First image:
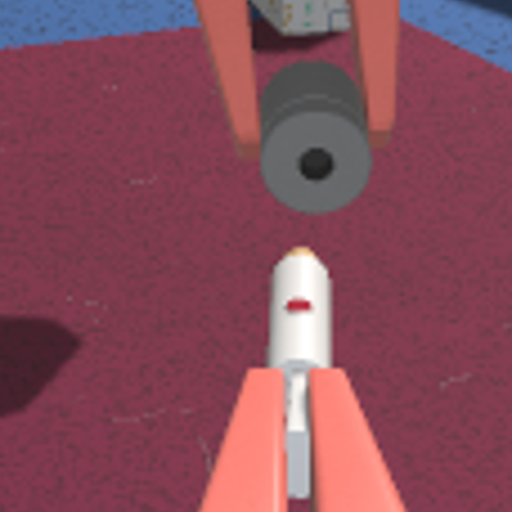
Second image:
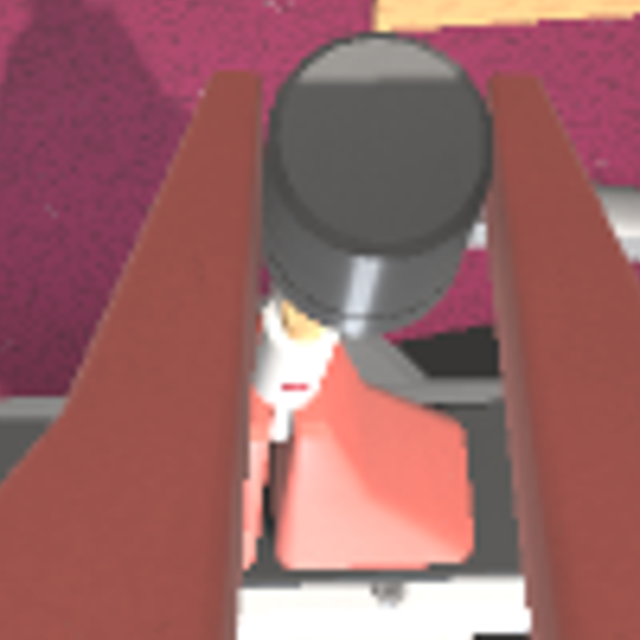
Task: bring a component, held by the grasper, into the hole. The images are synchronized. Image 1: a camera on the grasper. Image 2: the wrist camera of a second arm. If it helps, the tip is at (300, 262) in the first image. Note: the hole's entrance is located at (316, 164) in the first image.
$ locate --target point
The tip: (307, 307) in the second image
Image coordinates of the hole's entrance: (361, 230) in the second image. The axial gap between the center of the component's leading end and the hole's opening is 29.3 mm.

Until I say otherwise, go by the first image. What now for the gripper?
Swing the component's rear end 2.0° right, pivoting on its tip. Shift the component 3.2 mm right and 0.8 mm toward the camera. Then guide it straight in.
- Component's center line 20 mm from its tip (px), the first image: (299, 344)
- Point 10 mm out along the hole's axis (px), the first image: (318, 192)
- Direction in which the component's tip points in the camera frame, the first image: [0.07, -0.32, 0.95]
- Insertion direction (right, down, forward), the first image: [0.03, -0.31, 0.95]
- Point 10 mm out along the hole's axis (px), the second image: (353, 262)
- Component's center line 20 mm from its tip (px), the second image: (292, 353)
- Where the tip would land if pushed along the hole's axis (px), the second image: (322, 219)
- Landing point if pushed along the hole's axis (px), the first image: (295, 170)
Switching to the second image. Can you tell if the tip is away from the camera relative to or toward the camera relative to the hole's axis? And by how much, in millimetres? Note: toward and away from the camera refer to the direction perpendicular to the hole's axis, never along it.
0.1 mm away
